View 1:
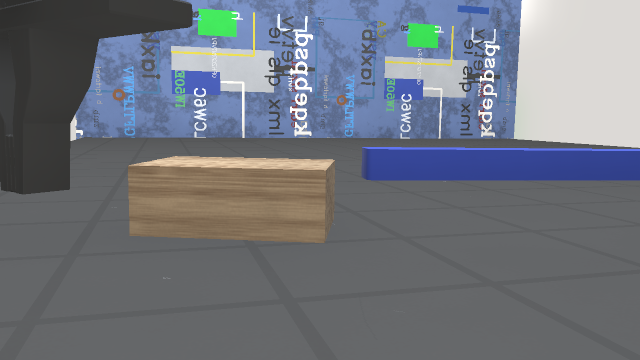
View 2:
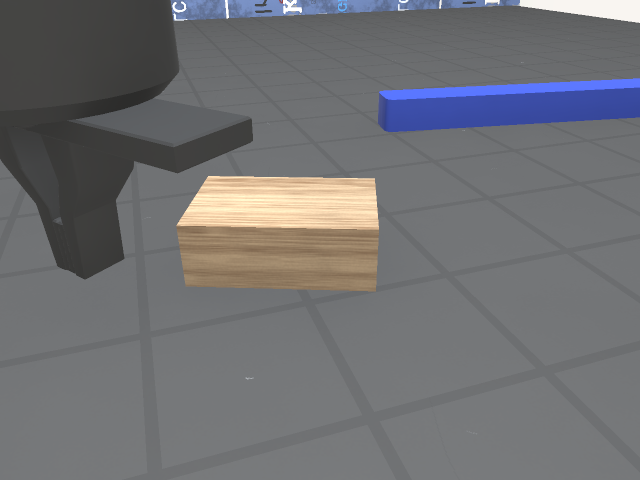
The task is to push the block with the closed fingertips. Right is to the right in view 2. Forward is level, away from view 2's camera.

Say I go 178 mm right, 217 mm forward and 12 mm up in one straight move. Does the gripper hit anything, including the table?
Yes.
